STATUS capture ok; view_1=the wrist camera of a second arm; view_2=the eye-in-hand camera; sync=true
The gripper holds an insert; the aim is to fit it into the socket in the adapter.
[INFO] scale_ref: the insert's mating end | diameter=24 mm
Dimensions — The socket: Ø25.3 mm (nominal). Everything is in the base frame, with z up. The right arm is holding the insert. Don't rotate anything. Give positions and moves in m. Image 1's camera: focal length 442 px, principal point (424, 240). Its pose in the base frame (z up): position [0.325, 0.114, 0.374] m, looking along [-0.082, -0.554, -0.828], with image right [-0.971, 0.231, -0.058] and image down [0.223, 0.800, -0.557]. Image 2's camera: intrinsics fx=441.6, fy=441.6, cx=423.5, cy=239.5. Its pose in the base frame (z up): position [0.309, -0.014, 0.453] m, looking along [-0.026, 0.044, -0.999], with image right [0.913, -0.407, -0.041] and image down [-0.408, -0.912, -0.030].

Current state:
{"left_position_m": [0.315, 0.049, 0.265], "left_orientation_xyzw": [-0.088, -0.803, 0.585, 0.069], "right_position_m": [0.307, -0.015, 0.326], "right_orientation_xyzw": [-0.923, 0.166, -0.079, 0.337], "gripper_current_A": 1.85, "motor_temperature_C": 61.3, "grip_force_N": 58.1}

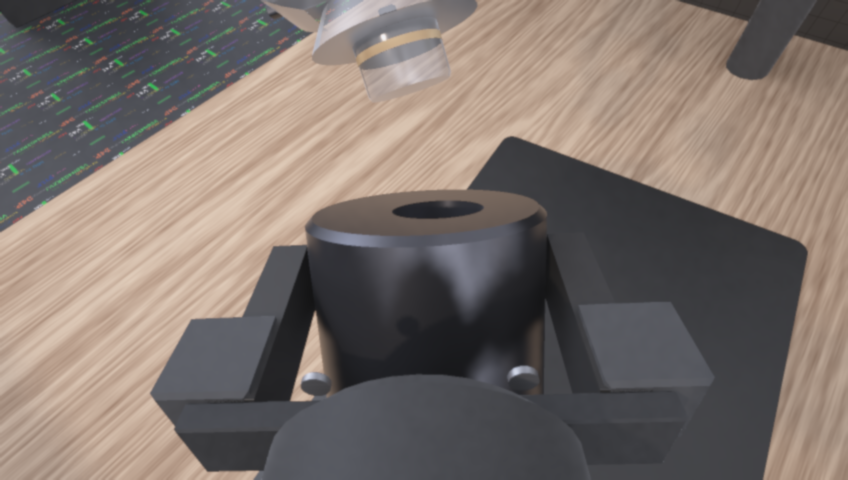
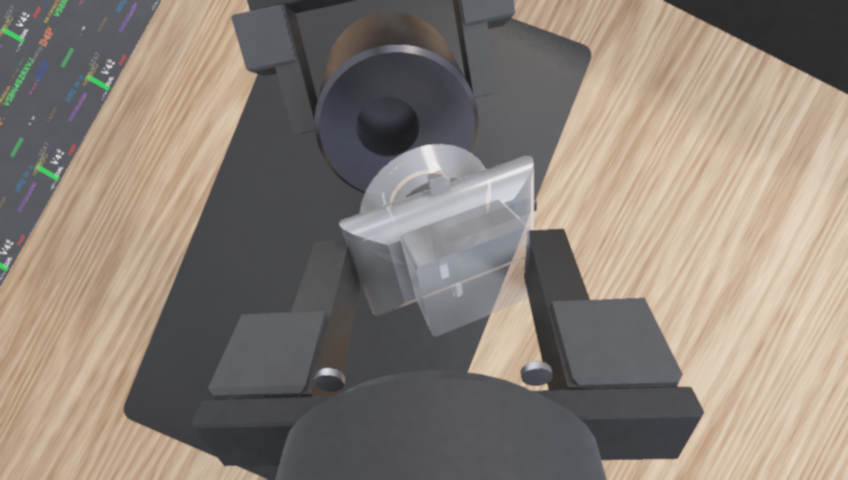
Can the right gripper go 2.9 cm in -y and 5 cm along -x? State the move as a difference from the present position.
[-0.050, -0.029, 0.000]
